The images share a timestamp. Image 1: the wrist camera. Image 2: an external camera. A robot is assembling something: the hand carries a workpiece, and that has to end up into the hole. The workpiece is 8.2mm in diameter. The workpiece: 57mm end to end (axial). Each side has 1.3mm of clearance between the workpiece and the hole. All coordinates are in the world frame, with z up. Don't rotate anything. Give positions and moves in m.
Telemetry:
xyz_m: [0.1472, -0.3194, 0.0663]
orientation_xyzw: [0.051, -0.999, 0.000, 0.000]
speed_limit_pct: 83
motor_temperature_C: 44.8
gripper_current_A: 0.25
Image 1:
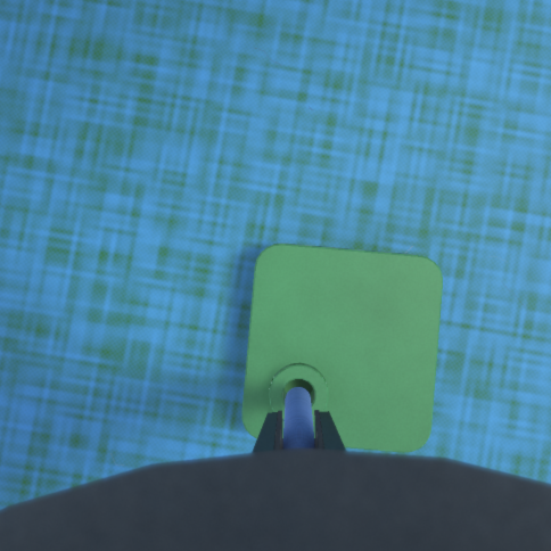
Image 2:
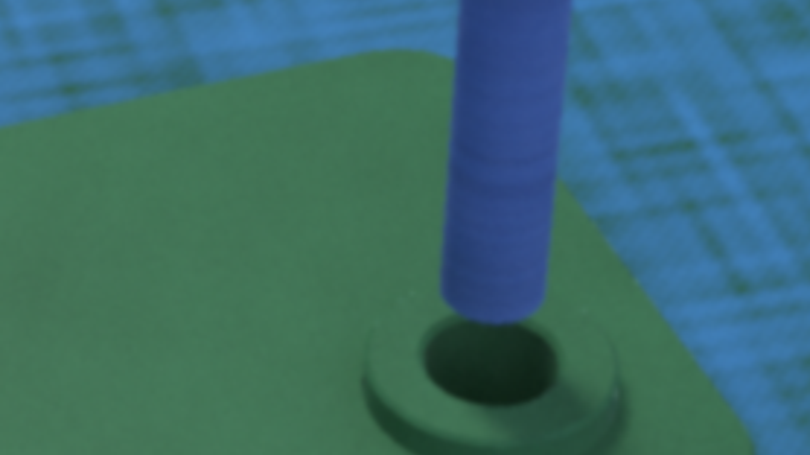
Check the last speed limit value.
83%
